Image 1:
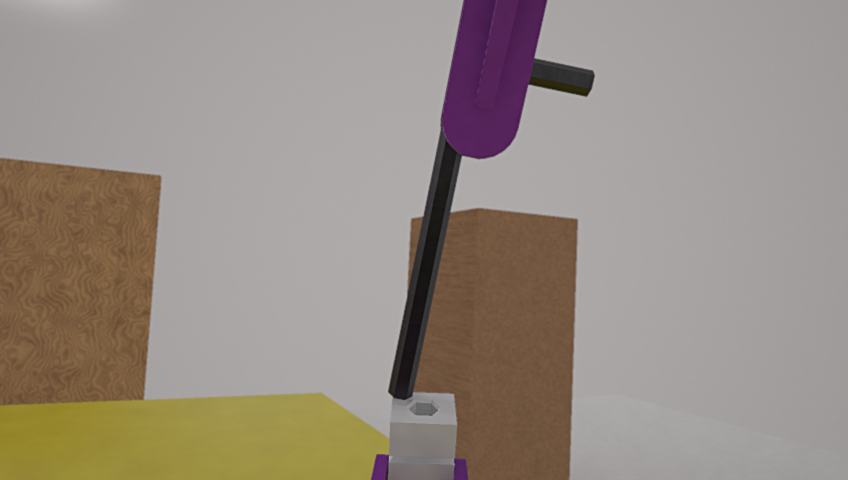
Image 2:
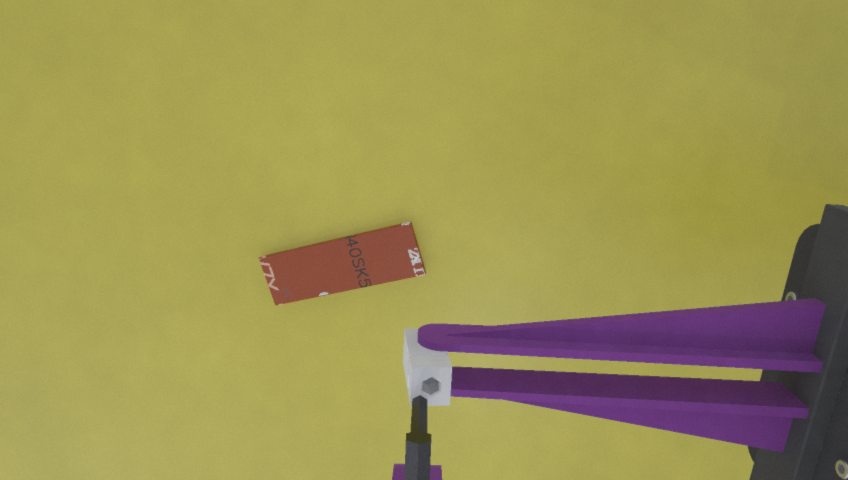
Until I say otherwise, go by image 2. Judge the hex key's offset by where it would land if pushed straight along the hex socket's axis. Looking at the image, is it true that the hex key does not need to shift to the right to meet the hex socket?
No

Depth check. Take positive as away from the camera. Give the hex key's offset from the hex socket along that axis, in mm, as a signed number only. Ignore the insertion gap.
+3.6

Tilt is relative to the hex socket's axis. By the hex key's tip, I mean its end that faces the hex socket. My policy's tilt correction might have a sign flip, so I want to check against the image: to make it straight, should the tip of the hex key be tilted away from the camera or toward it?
The tip should be tilted toward the camera.

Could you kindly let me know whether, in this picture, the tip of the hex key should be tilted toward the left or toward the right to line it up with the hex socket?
The tip should be tilted toward the left.

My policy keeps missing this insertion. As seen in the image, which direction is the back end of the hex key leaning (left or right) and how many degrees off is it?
Left, 5 degrees

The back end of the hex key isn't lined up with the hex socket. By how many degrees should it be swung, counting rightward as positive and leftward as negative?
+5°
